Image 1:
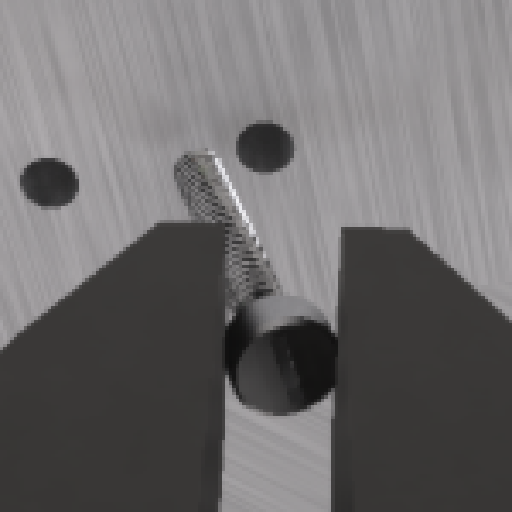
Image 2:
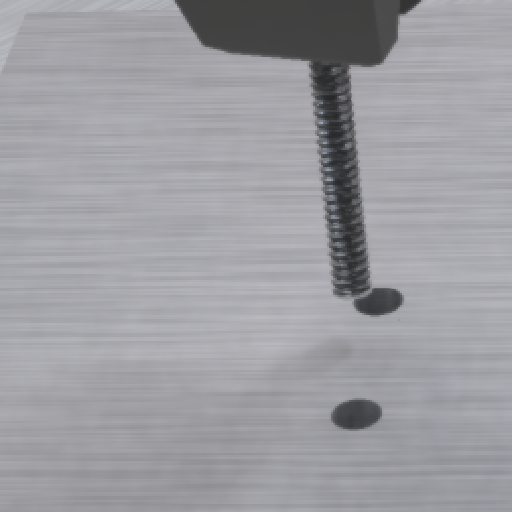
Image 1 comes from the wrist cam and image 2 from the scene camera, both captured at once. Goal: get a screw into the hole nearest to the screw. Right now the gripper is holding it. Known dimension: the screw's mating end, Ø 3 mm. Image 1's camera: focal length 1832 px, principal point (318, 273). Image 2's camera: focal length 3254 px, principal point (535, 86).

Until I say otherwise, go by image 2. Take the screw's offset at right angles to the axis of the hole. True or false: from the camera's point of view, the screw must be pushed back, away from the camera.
True
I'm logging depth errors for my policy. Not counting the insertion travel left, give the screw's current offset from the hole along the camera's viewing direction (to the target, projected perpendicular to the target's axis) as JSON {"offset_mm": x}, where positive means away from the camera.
{"offset_mm": -4}
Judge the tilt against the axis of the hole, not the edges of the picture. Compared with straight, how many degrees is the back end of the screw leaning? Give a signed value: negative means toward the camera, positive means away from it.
+15.0°
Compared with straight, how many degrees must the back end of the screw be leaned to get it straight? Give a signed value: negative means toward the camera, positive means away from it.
-15.0°
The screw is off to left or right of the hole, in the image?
Left
